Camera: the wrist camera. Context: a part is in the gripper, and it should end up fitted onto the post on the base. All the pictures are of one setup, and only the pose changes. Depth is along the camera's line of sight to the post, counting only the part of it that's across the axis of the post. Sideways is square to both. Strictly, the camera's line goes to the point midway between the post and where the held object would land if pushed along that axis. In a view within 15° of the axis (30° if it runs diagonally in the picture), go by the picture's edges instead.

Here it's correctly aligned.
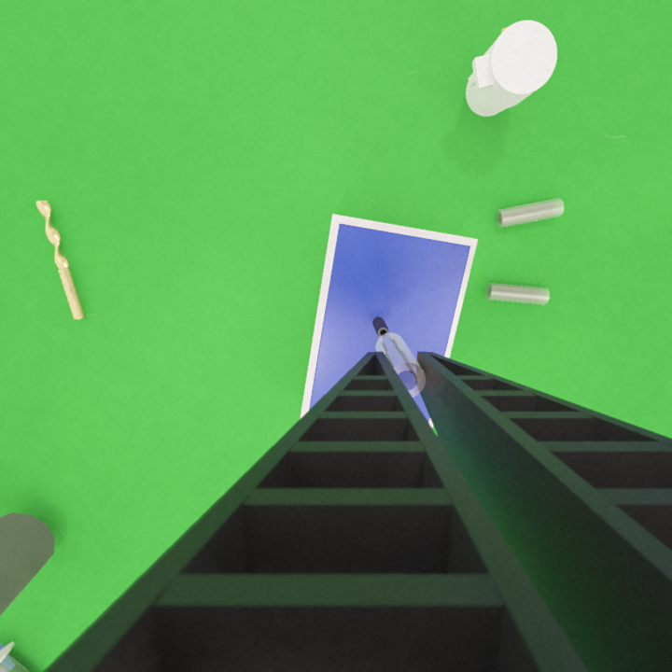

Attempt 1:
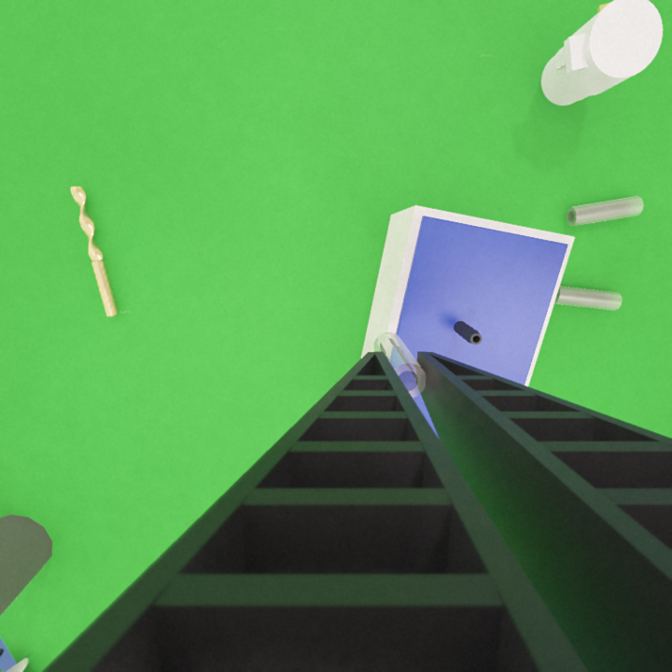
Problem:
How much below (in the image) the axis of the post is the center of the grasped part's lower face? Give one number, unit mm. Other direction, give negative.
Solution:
+1

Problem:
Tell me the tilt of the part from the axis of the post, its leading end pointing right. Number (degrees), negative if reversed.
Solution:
-2

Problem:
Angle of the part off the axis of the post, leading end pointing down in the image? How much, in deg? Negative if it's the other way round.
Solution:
-1

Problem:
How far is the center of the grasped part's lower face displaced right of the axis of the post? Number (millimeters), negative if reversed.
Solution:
-29
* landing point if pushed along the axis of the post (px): (386, 343)
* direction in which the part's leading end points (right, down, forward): [-0.03, -0.24, 0.97]

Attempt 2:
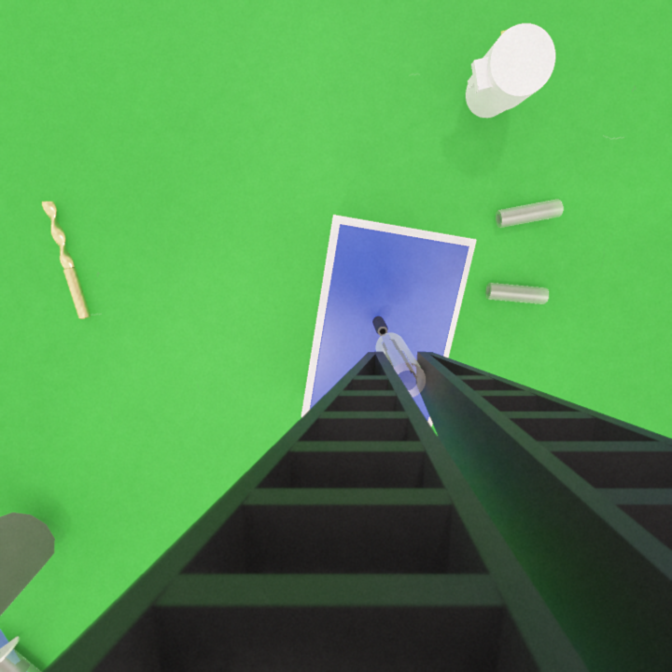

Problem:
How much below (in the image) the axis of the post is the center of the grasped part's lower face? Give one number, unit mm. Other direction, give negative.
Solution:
0

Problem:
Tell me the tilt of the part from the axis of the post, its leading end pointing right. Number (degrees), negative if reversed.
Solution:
0

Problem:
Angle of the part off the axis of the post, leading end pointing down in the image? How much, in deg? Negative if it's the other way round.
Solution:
0

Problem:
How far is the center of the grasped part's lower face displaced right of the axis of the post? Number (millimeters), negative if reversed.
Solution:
0
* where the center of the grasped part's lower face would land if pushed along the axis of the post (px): (382, 331)
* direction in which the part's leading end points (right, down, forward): [0.00, -0.23, 0.97]

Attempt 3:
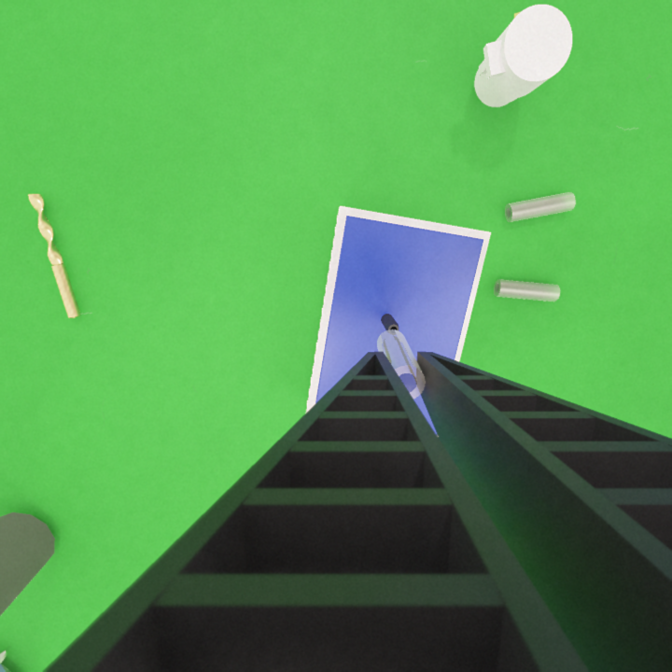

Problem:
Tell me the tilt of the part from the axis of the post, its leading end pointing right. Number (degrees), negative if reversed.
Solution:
+3

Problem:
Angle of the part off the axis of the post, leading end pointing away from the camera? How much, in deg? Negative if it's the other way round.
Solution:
-2

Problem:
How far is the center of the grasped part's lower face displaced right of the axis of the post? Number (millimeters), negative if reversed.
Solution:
-3
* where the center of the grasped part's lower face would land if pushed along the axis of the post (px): (386, 334)
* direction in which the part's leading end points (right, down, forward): [0.01, -0.28, 0.96]
